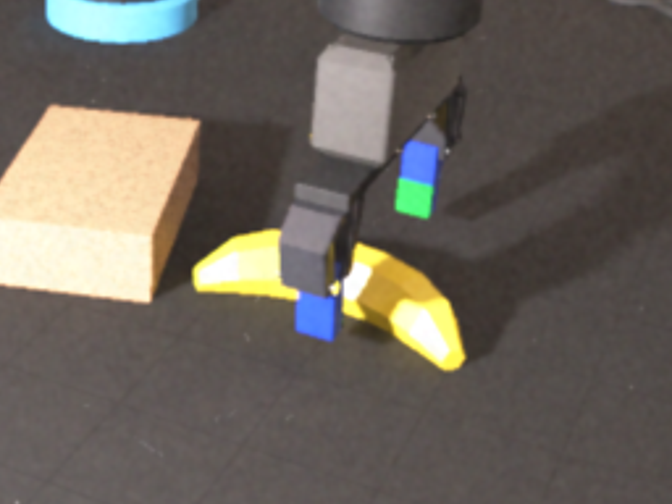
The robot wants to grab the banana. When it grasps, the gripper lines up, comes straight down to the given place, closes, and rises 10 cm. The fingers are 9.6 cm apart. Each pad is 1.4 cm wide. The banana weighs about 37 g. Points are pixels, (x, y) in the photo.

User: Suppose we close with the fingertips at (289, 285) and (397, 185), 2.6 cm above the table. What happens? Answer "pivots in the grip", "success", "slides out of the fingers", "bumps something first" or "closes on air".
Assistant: closes on air
